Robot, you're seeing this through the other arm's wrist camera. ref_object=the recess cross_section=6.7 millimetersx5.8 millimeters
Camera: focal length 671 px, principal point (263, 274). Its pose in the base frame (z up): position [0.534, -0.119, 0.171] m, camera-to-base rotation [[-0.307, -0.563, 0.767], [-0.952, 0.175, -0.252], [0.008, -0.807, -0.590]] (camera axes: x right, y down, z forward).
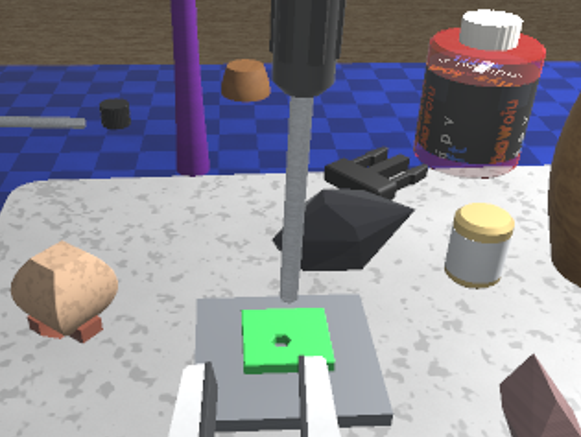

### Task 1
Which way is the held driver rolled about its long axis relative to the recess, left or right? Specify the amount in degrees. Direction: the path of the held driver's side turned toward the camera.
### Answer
Unclear from this view: somewhere between 41 deg left and 5 deg left. A closer look or another angle would help.
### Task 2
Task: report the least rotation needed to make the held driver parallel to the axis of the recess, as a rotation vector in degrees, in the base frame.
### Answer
[-1, 2, 0]
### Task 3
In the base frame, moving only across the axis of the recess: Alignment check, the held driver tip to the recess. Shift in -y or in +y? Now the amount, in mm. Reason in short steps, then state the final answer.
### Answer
Move right ≈ -2.2 mm, along [-0.35, -0.94, 0.00]
Move away from the camera ≈ -1.1 mm, along [0.94, -0.35, 0.00]
y: -2.2 × -0.94 + -1.1 × -0.35 = 2.5 mm
=> +y, 2.5 mm
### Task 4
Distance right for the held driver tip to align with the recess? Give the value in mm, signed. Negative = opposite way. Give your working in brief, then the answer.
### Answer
Tip at (288, 298), recess at (280, 340)
Gap along the axis ≈ 18.1 mm
Pushed straight in, it lands at (287, 338)
Its miss has a component of 6.1 px right
Scale that way ≈ 2.84 px/mm
Offset = 6.1 / 2.84 = 2.1 mm
=> -2.1
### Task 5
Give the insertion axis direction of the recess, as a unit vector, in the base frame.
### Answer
[0.00, 0.00, -1.00]
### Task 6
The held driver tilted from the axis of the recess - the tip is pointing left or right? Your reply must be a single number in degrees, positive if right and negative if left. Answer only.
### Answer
-1
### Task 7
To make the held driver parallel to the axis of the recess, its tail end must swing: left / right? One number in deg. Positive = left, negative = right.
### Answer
1
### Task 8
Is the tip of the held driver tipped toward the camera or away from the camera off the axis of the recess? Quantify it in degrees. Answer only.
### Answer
Away, 1 deg
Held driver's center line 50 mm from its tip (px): (297, 166)
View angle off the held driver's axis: 51 deg
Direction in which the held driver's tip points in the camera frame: [-0.03, 0.79, 0.61]
